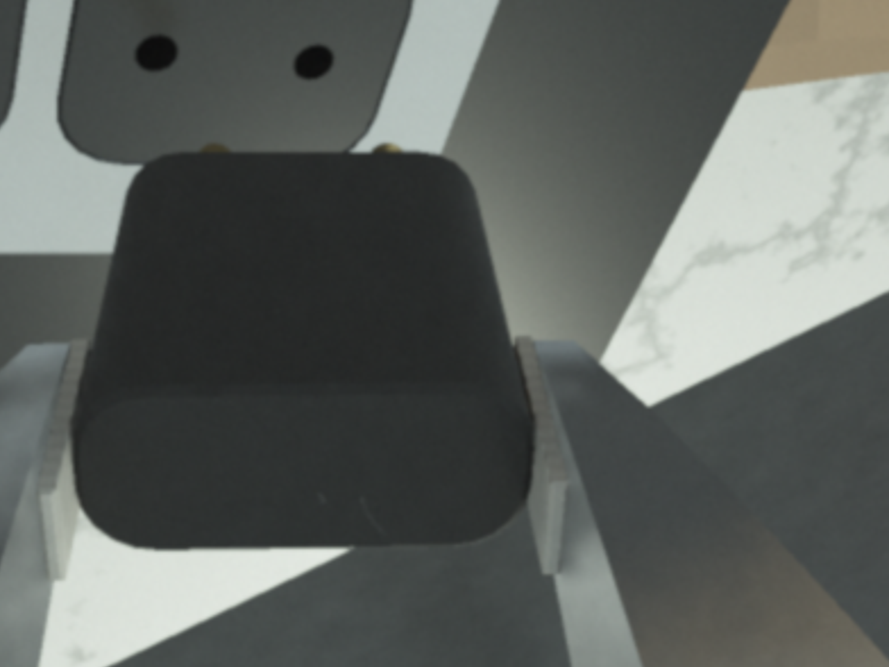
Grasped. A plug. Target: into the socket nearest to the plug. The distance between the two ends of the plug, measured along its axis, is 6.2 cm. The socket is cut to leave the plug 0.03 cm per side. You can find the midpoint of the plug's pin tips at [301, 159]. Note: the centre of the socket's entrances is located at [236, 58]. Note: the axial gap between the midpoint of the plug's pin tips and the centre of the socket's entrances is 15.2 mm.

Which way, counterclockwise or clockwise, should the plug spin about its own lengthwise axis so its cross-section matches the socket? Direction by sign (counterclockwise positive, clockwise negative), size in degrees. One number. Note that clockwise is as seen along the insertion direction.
-13

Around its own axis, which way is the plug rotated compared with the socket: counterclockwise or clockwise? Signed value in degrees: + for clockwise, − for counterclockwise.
-13

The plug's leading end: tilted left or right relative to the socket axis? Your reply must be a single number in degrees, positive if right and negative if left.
+9

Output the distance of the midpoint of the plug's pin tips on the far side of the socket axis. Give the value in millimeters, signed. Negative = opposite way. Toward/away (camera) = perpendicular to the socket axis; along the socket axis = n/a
+4.3

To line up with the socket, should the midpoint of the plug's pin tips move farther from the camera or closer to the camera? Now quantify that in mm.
4.3 mm closer

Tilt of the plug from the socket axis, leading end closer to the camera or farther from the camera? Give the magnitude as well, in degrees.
22° farther

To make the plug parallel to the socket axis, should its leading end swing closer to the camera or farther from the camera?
closer
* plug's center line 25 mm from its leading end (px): [302, 259]
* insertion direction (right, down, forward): [-0.30, -0.73, 0.61]
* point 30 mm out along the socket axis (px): [308, 230]
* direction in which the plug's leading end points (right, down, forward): [-0.04, -0.53, 0.85]
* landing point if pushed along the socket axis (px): [266, 77]
